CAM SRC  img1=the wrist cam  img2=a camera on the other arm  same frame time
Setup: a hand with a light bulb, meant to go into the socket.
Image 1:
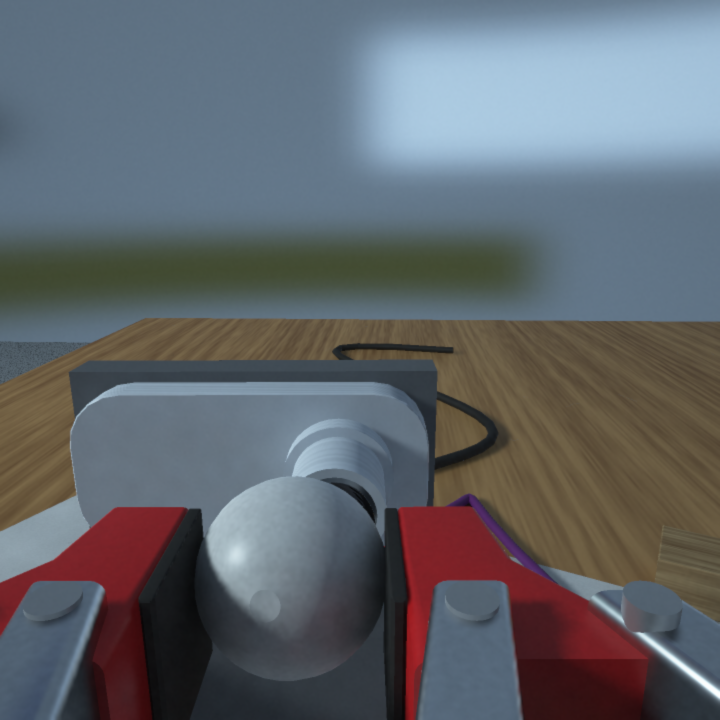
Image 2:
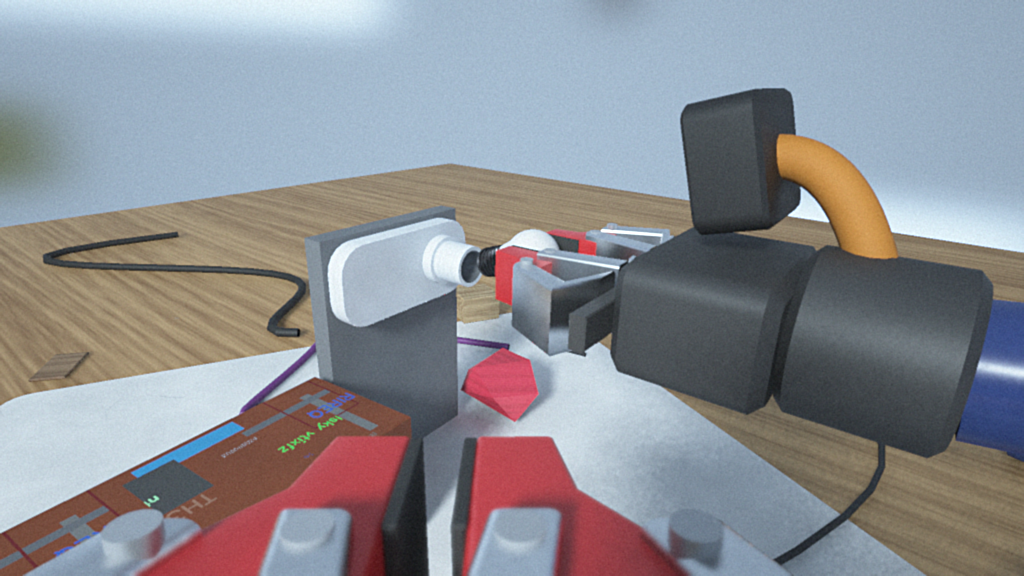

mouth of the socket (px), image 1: (335, 516)
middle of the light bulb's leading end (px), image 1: (335, 522)
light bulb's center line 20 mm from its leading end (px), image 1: (309, 553)
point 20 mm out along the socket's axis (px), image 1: (329, 583)
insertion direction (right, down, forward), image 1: [0.01, -0.26, 0.97]
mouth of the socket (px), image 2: (471, 266)
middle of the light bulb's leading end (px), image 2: (487, 262)
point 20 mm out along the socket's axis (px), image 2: (506, 275)
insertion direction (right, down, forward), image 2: [-0.80, -0.23, 0.55]
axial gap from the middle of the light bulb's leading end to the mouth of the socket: 8.9 mm
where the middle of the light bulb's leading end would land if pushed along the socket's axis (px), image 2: (472, 258)
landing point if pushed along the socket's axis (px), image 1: (337, 497)
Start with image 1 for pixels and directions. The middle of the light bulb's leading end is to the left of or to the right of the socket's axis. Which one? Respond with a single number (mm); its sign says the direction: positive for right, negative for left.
0.2
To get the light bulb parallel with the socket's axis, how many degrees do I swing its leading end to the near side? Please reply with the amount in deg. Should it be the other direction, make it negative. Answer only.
18
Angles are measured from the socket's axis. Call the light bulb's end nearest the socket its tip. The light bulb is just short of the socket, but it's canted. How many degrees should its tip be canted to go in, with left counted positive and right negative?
+9°
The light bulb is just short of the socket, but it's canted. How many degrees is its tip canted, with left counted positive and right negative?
-9°
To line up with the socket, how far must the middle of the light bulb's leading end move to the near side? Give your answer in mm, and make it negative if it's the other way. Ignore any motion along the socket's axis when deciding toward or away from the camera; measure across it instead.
-3.9
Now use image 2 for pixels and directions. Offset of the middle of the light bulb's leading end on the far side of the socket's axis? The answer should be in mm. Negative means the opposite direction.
-1.0
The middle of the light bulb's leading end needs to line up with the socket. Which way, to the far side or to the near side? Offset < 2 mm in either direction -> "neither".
neither
